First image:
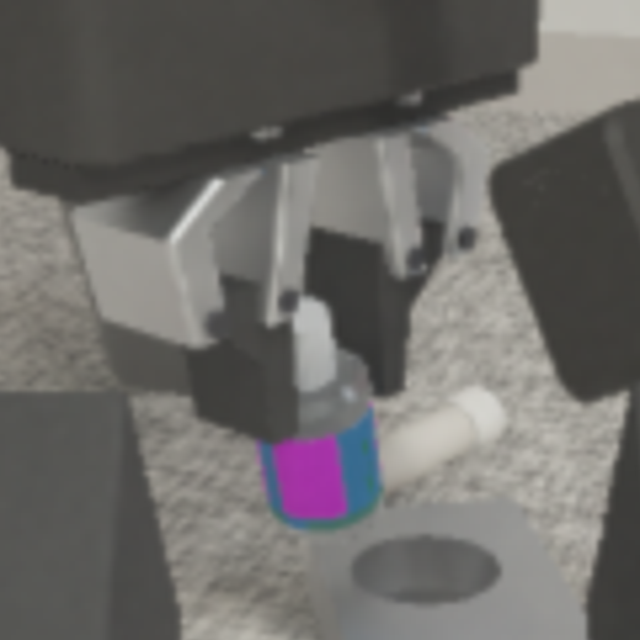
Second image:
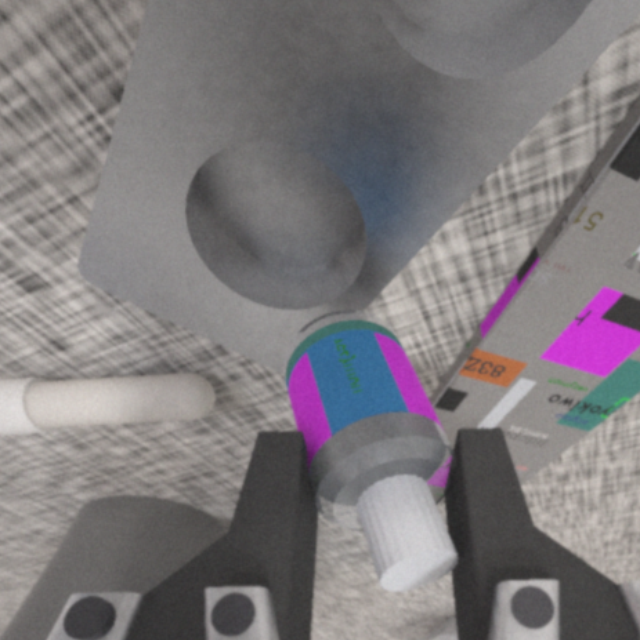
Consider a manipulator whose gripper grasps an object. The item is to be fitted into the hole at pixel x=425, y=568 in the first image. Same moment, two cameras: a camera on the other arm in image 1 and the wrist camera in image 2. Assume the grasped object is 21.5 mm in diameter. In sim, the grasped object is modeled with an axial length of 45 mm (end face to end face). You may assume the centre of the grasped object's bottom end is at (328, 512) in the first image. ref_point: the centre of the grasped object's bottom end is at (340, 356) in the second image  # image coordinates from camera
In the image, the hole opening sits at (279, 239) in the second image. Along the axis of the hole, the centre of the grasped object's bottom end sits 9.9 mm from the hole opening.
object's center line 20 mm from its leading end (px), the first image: (314, 429)
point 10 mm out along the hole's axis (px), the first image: (425, 521)
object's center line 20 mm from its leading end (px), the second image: (369, 434)
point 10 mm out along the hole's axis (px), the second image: (273, 279)
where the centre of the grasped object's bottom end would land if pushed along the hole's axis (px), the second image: (342, 318)
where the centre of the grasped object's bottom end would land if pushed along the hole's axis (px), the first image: (329, 559)
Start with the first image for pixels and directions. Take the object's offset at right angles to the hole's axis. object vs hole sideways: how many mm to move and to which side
18.1 mm, right
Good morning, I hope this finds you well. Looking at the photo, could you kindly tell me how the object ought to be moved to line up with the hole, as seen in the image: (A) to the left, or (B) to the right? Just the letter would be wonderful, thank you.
B
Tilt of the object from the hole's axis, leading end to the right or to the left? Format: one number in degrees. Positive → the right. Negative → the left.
+5
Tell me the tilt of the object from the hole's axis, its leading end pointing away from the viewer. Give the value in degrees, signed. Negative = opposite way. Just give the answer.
+16
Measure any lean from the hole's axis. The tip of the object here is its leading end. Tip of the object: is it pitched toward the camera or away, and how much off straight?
Away, 16°
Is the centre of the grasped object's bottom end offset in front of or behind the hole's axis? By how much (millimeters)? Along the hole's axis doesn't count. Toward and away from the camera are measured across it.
behind, 4.2 mm
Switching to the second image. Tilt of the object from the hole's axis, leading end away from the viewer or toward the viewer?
away
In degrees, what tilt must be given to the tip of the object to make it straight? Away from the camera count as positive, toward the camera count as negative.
-9°
